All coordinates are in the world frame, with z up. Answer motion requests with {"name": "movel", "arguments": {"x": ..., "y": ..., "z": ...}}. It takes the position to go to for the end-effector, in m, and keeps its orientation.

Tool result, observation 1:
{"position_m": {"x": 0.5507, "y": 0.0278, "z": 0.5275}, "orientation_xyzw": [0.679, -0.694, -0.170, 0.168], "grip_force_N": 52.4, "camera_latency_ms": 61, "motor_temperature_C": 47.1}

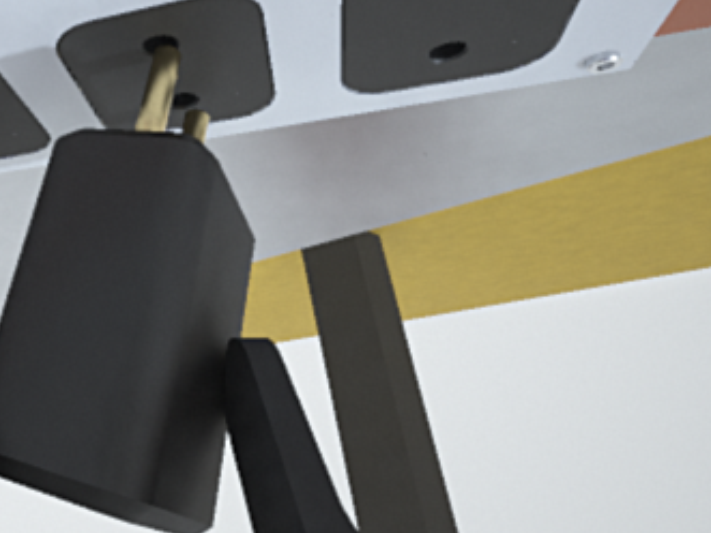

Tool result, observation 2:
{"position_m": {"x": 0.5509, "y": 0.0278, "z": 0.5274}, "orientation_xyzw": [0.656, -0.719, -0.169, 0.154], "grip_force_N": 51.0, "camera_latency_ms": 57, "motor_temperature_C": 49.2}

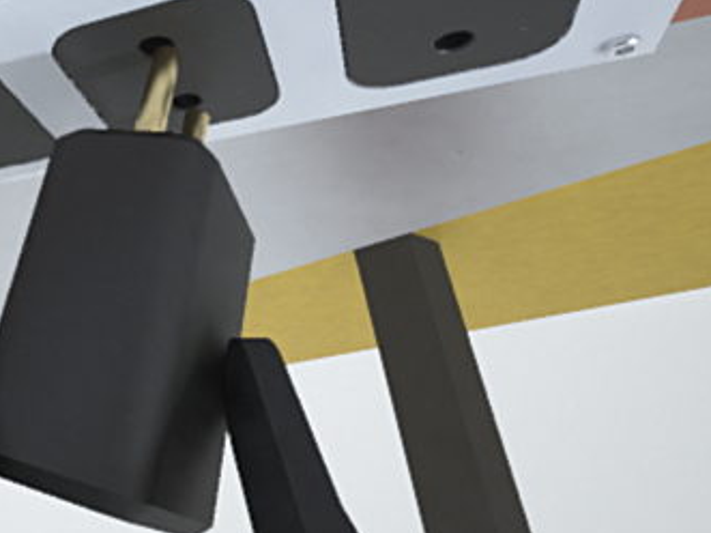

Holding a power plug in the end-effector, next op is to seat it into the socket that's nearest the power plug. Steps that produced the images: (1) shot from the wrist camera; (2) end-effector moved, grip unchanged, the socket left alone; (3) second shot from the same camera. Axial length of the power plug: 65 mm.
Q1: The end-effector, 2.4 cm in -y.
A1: {"name": "movel", "arguments": {"x": 0.5509, "y": 0.0038, "z": 0.5274}}
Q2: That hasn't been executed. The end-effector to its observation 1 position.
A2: {"name": "movel", "arguments": {"x": 0.5507, "y": 0.0278, "z": 0.5275}}
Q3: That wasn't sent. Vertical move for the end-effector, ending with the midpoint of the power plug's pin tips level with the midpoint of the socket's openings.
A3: {"name": "movel", "arguments": {"x": 0.5509, "y": 0.0278, "z": 0.5260}}
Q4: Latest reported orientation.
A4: [0.656, -0.719, -0.169, 0.154]
